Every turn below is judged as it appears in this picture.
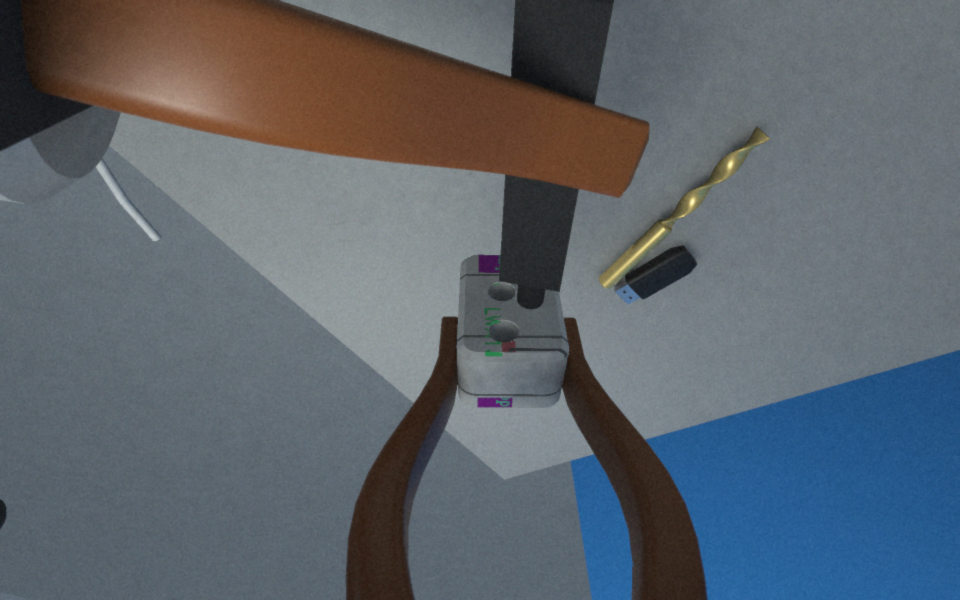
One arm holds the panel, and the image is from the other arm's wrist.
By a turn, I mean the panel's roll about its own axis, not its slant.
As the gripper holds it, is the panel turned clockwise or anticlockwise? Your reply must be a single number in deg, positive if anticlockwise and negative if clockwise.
-31
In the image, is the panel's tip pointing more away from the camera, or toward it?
Away
